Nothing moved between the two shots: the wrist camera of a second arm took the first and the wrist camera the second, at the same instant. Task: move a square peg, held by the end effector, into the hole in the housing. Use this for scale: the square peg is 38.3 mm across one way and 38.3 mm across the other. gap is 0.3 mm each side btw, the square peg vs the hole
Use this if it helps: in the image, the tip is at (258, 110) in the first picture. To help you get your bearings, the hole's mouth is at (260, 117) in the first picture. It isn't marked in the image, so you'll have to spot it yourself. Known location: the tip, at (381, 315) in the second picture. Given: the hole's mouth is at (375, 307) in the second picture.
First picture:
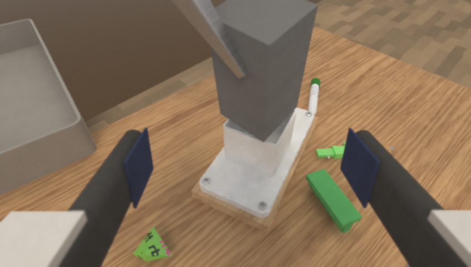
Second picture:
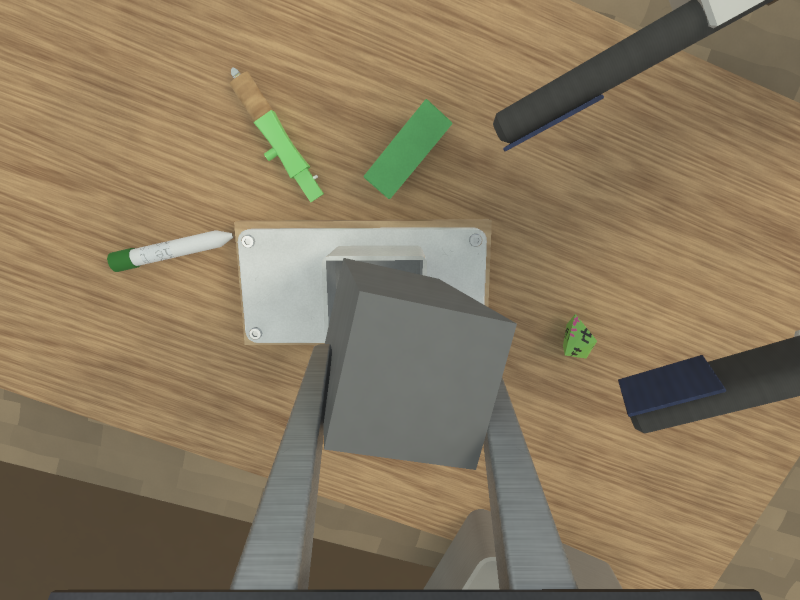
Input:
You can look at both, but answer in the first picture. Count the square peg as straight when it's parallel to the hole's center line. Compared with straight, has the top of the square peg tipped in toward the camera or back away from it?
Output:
It has tipped 10 degrees in toward the camera.
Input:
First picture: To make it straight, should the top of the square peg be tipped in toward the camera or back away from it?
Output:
It should be tipped 10 degrees back away from the camera.
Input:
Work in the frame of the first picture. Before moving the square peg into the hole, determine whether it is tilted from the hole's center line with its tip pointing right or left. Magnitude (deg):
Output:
Right, 1°
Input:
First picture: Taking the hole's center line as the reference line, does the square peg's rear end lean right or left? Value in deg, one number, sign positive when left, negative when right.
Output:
1
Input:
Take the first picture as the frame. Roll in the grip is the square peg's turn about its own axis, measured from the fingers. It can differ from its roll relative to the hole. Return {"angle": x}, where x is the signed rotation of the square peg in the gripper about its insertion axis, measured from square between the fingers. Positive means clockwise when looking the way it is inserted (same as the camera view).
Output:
{"angle": 14}
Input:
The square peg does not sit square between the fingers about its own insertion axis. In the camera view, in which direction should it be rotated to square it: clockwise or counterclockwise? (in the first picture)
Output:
Counterclockwise
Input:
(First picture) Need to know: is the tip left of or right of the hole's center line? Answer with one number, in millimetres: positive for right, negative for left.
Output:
-2.1
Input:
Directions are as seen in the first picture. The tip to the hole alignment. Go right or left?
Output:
Right
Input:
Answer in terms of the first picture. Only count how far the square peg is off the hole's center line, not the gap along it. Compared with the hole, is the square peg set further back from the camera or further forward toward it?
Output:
Further forward
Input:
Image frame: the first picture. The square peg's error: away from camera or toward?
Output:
Toward the camera.
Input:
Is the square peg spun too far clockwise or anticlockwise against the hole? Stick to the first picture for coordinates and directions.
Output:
clockwise
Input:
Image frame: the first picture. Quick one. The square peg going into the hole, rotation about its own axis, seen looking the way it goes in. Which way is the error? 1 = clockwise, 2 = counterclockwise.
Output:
1
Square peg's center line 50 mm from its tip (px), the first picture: (260, 52)
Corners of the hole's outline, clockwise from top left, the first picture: (248, 95), (295, 110), (276, 144), (224, 125)
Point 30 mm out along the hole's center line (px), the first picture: (263, 83)
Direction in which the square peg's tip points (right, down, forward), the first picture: [0.05, 0.57, 0.82]
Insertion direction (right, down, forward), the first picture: [0.01, 0.70, 0.71]
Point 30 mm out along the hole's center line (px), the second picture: (370, 328)
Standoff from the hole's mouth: 8.9 mm
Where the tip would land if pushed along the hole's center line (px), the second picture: (382, 310)
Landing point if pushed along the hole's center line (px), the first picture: (257, 119)
